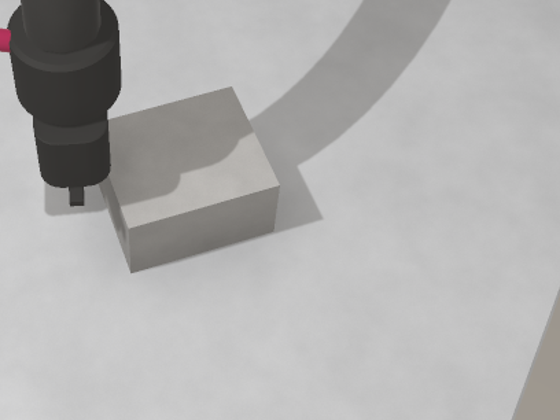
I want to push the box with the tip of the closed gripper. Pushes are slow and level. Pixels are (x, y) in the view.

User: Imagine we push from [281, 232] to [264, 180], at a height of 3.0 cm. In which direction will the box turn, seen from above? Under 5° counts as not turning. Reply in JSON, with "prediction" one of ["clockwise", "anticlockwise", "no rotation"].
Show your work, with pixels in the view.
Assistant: In the view, it goes mostly up.
The center of mass is at [182, 178].
The push's line passes right of the center of mass.
Pushing up, right of the center of mass, turns it counterclockwise.
Answer: {"prediction": "anticlockwise"}
